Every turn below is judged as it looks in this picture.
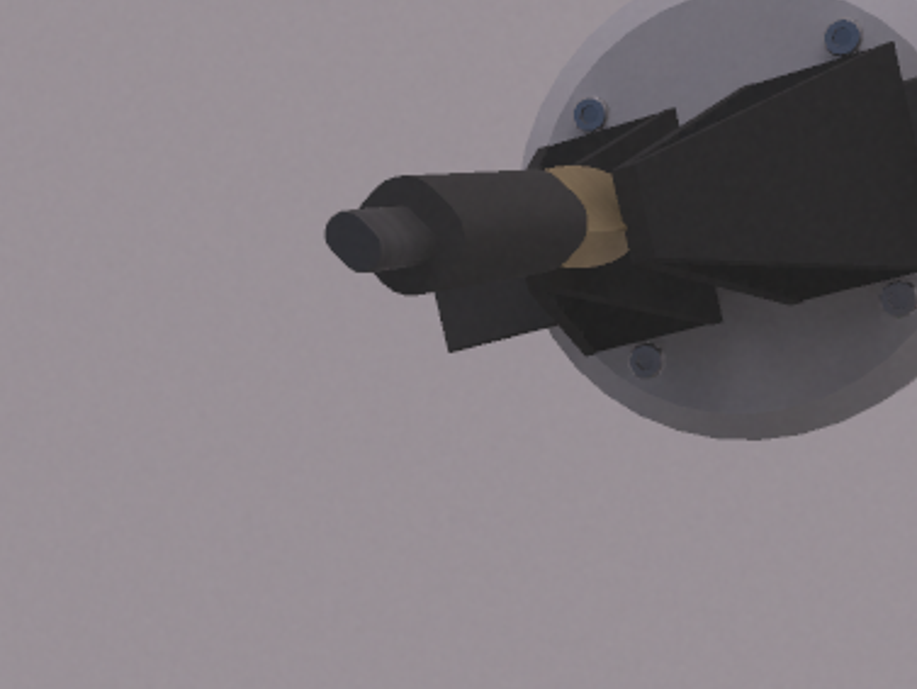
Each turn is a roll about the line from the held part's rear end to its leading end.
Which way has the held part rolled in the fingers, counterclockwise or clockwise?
Counterclockwise
